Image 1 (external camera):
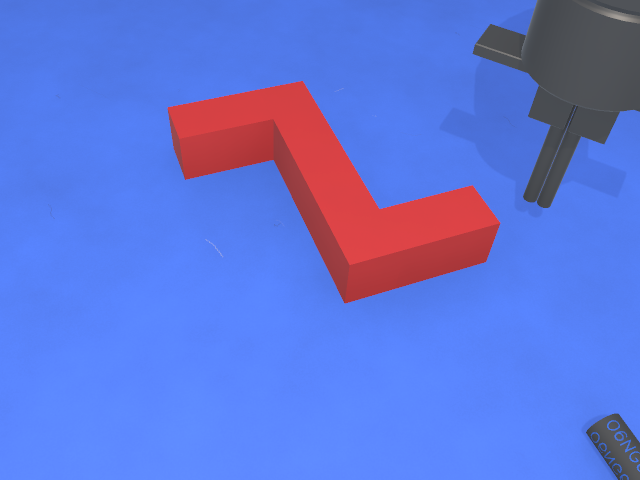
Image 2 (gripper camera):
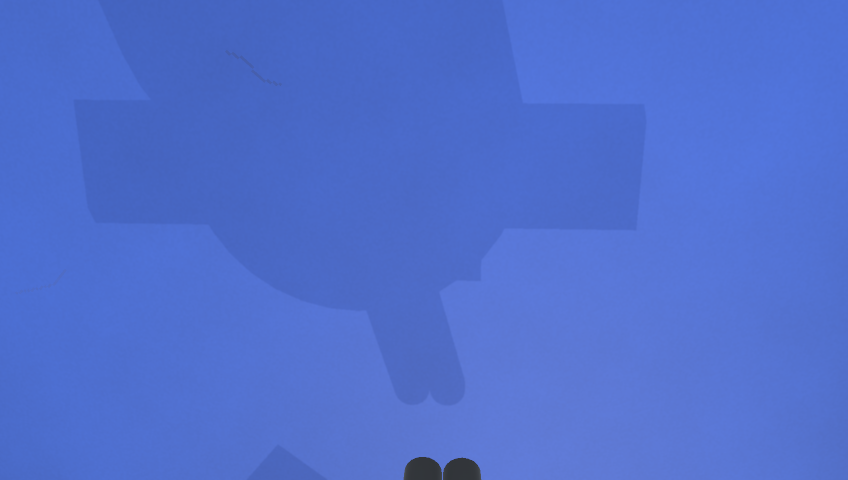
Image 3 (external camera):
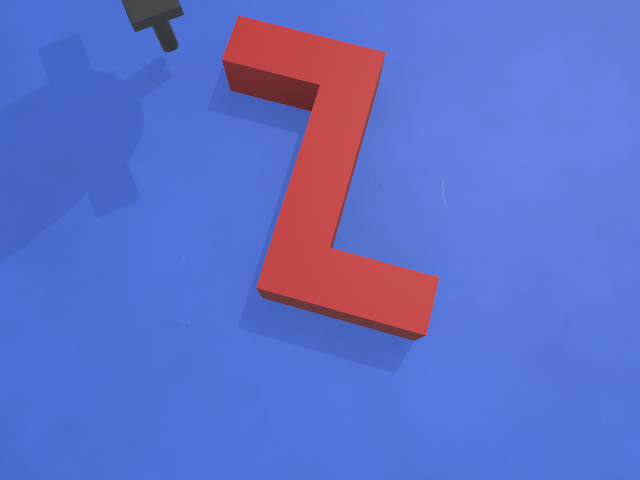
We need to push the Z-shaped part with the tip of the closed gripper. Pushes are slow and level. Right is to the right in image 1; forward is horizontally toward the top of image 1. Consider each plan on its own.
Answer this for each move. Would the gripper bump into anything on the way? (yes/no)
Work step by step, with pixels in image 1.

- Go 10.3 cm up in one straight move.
Path of the gripper's tip: [537, 199] to [608, 29]
Height above the table: 1.8 cm to 12.2 cm
Nothing is in the way.
Answer: no

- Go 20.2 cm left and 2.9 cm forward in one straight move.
Path of the gripper's tip: [537, 199] to [167, 149]
Height above the table: 1.8 cm to 1.8 cm
After 9.6 cm, a finger hits the Z-shaped part at [348, 158].
Answer: yes
